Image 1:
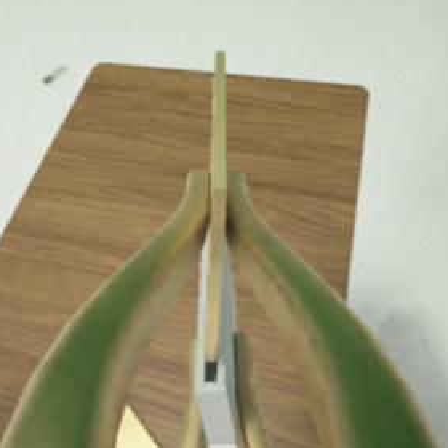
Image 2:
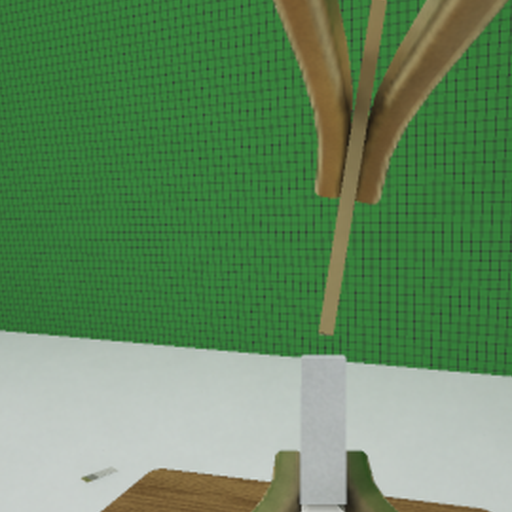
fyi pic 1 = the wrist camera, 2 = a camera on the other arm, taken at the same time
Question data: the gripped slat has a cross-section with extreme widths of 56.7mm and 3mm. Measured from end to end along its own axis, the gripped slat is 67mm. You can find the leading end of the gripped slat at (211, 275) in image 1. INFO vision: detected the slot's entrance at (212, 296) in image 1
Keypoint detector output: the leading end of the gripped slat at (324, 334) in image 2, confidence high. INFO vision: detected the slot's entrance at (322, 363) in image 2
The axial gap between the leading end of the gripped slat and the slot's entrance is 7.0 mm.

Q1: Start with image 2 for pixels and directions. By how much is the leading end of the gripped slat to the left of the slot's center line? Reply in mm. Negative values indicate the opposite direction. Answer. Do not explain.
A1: -0.7

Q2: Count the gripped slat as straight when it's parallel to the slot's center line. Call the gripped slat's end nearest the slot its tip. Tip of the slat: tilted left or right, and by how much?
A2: Left by 9°

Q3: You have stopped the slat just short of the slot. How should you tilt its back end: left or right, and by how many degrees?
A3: Left, 9°

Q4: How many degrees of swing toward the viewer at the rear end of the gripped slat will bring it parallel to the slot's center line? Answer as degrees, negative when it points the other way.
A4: -5

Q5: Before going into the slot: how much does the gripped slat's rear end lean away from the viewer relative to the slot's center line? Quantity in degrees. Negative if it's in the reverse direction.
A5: -5

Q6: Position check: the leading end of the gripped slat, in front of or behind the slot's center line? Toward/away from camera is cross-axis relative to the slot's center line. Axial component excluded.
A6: Behind
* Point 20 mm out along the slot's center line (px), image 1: (204, 252)
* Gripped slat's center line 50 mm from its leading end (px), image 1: (217, 158)
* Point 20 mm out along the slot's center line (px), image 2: (322, 280)
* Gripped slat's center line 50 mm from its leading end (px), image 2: (357, 131)
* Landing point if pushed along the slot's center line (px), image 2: (324, 363)
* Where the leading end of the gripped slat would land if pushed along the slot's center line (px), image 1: (214, 290)

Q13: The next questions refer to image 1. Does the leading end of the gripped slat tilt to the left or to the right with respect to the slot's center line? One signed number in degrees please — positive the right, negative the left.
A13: -8

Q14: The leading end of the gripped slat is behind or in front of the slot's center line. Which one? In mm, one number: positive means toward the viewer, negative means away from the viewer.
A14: -2.3
